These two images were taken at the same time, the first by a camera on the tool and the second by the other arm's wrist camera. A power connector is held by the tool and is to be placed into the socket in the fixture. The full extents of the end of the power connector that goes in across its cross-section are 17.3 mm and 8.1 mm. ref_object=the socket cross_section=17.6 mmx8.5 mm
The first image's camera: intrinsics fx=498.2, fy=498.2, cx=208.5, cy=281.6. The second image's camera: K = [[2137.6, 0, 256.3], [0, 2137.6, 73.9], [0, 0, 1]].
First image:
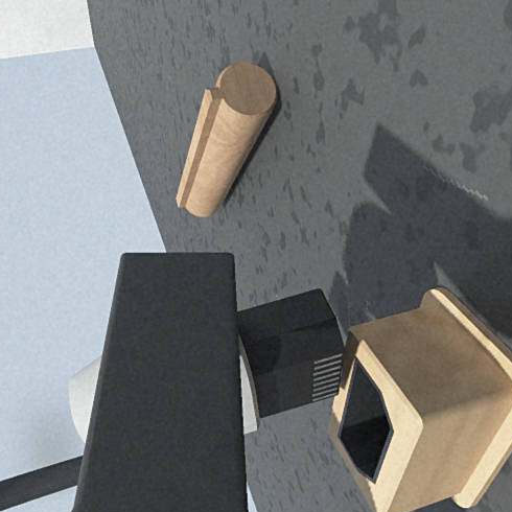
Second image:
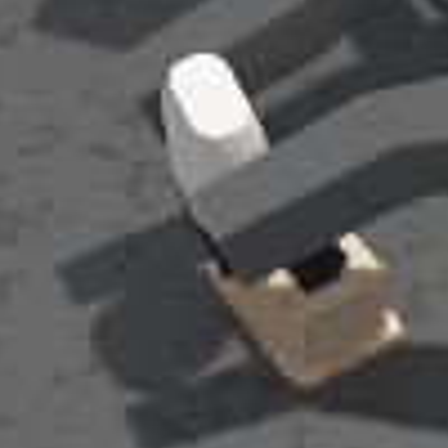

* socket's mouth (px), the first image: (364, 428)
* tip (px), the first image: (330, 348)
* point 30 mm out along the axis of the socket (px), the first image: (146, 497)
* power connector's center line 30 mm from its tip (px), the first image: (117, 411)
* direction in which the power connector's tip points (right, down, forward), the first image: [0.96, -0.27, 0.05]
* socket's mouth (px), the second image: (300, 243)
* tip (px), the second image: (226, 227)
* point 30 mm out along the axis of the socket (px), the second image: (291, 102)
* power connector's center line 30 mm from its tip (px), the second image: (211, 111)
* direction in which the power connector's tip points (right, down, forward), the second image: [0.06, 0.60, 0.80]
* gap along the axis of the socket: 1.6 mm
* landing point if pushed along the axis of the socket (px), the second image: (227, 234)
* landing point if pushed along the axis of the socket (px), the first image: (340, 345)
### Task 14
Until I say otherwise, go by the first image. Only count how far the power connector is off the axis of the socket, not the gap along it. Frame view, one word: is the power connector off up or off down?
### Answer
up
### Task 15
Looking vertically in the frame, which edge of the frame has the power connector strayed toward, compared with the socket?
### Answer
The top edge
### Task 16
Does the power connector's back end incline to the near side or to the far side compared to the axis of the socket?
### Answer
far side
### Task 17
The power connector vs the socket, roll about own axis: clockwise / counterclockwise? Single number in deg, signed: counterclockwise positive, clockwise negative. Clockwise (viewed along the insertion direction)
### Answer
-8
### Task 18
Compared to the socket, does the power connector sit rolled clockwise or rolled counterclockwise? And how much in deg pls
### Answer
clockwise, 8 degrees
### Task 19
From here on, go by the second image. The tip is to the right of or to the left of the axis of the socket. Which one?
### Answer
left
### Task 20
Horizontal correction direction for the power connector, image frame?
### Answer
right
